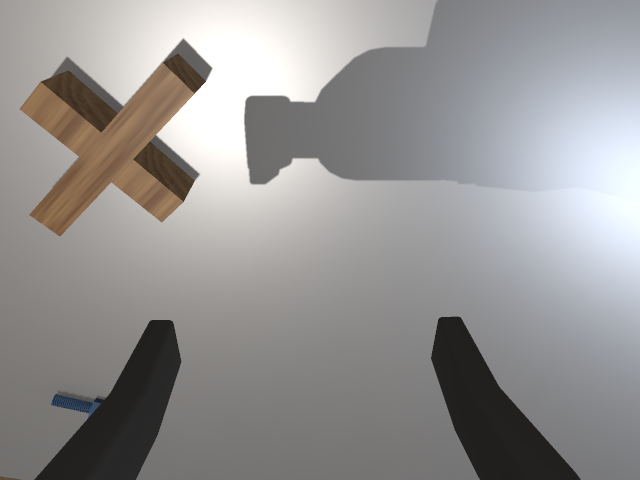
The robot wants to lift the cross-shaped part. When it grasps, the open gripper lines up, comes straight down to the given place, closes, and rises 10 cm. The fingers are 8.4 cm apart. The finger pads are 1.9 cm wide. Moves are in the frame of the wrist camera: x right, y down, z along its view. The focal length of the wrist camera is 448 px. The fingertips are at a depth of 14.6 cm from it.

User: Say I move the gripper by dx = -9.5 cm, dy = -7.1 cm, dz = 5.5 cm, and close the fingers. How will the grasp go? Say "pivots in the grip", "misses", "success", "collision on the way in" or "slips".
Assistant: misses

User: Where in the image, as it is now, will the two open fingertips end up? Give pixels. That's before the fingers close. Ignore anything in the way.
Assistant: (3, 154) and (193, 154)
